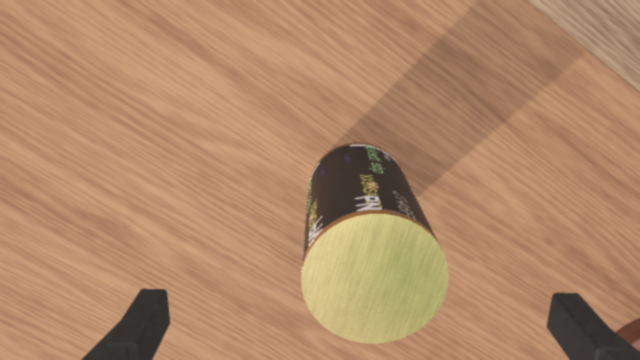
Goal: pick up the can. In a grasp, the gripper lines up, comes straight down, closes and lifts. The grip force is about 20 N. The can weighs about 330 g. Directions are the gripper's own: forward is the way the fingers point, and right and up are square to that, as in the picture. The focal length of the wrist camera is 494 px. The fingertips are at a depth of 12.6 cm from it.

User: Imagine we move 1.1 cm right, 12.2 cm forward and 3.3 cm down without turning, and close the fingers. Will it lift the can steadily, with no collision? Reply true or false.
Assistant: true

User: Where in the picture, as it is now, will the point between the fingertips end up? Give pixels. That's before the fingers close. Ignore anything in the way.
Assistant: [360, 228]
